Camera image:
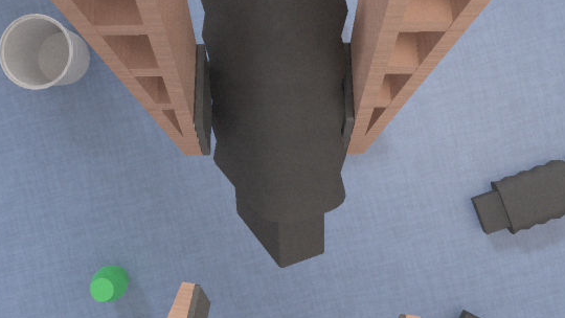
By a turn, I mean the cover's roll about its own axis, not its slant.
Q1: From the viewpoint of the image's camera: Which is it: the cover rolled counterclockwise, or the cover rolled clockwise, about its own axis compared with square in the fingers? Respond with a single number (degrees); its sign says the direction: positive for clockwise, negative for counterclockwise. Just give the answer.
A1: -26

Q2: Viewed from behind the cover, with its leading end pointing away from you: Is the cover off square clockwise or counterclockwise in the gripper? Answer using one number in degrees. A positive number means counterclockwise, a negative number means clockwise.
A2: 26

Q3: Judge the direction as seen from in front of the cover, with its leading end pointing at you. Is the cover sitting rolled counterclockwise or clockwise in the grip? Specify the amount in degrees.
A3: clockwise, 26°
